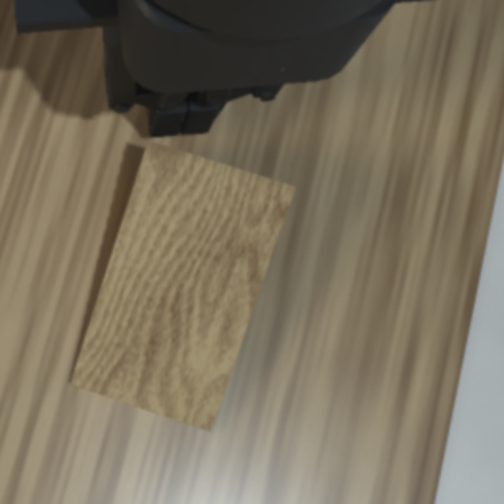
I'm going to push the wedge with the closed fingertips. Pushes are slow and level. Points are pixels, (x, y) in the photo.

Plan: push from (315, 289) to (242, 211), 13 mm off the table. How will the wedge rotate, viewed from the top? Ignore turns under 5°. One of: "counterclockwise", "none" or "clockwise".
counterclockwise
